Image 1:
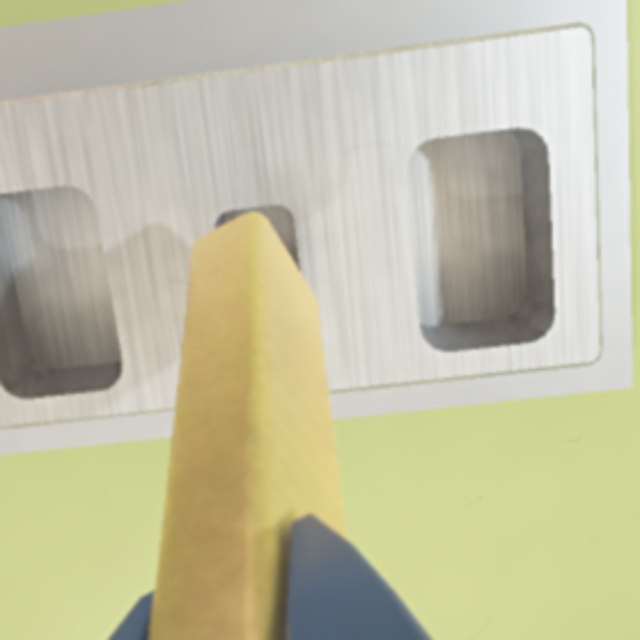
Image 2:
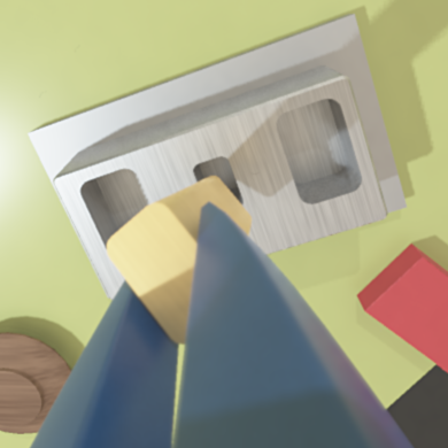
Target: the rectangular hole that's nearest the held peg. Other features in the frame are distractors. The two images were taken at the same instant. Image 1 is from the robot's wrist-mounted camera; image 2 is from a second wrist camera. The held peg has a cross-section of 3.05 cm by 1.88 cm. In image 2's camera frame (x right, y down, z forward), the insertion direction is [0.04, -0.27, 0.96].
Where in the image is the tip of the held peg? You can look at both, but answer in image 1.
(256, 278)

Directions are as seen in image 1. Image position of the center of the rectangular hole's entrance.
(260, 270)

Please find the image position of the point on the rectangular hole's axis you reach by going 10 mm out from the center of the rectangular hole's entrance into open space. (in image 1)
(258, 277)

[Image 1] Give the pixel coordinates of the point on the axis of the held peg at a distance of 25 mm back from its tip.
(257, 339)

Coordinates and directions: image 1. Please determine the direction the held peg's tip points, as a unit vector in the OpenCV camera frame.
[-0.01, -0.57, 0.82]

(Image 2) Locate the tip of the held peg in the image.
(220, 208)

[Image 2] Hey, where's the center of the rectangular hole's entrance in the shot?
(218, 186)

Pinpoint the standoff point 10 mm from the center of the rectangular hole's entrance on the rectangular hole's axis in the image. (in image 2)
(218, 194)

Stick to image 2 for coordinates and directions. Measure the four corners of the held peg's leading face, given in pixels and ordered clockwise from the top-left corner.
(185, 196), (214, 172), (255, 220), (225, 245)

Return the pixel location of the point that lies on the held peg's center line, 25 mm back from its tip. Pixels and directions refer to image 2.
(214, 216)

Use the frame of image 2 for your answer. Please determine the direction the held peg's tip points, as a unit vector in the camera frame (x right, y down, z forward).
[0.16, 0.05, 0.99]

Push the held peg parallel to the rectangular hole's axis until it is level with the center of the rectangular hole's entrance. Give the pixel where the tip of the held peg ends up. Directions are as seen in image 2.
(219, 190)

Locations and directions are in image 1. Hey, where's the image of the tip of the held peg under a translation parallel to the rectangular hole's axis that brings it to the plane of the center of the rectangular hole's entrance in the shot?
(260, 261)

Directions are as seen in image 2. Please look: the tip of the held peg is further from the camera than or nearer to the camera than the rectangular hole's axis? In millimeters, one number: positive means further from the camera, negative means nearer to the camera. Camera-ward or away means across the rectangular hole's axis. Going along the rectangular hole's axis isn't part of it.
+2

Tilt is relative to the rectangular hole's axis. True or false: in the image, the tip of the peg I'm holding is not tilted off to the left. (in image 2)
True

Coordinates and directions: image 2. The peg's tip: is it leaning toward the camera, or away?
away

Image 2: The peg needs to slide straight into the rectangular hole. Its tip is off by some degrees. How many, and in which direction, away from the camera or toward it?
18.7 degrees, away from the camera.

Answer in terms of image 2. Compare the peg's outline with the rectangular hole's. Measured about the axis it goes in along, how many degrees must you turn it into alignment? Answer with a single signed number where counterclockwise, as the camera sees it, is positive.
-22.0 degrees

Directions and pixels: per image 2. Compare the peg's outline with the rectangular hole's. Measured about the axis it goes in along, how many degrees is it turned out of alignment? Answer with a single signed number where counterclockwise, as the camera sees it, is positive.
+22.0 degrees

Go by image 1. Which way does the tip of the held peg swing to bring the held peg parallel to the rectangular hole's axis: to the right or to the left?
Right

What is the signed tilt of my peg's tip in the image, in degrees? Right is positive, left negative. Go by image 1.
-2.7°

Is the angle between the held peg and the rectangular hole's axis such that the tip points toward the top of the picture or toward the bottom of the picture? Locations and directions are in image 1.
Up

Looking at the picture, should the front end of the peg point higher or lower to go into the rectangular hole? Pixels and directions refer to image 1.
lower
